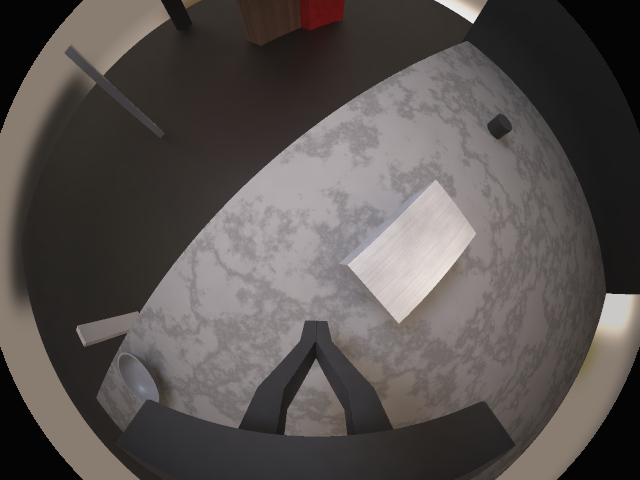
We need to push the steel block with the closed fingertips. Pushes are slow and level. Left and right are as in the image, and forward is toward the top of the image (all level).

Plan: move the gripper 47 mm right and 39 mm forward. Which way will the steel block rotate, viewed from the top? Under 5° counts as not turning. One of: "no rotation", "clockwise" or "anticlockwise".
no rotation
